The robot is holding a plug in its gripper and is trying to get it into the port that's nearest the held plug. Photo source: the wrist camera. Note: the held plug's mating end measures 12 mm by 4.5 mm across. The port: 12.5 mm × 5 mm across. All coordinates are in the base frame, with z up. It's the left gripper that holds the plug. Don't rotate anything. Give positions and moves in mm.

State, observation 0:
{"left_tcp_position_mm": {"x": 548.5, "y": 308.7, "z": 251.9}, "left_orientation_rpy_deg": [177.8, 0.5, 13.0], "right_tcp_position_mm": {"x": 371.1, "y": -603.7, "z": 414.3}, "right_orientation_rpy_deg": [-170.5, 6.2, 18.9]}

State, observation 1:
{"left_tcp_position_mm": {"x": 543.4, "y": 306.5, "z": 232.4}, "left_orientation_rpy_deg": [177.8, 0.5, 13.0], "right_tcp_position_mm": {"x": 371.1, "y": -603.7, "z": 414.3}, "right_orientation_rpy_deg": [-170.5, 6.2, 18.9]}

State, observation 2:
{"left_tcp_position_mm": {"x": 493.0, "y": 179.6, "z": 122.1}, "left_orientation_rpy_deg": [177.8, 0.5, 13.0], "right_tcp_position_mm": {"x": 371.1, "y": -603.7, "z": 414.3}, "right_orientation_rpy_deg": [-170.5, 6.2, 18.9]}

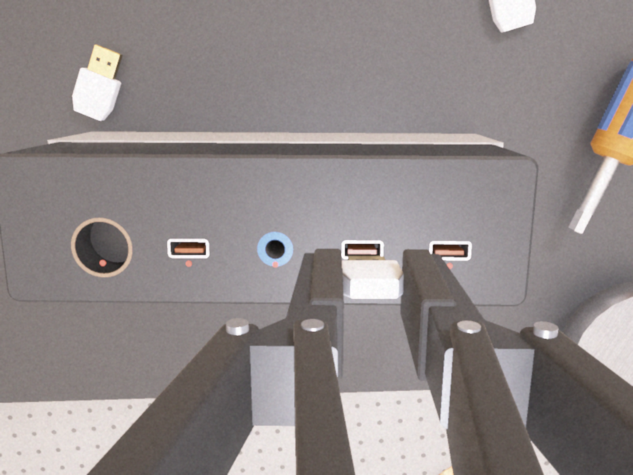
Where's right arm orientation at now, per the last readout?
[-170.5, 6.2, 18.9]
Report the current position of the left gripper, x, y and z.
{"x": 493.0, "y": 179.6, "z": 122.1}
